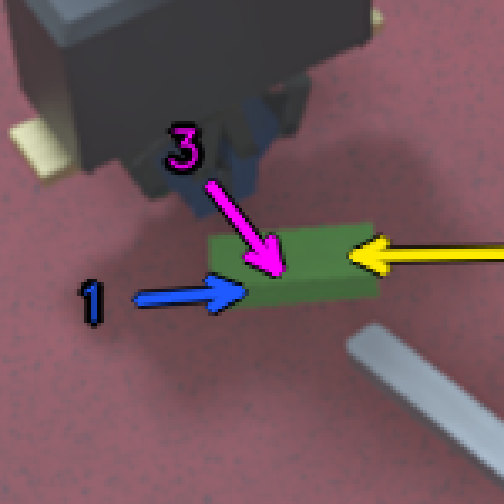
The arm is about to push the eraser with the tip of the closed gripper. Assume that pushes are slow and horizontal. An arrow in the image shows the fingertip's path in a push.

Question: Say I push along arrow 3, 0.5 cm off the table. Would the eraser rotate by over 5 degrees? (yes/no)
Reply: yes

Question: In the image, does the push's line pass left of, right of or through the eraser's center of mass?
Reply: Left of it

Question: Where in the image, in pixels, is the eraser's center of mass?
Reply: (293, 266)

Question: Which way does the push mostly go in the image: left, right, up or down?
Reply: down

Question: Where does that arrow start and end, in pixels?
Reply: From (211, 186) to (276, 269)
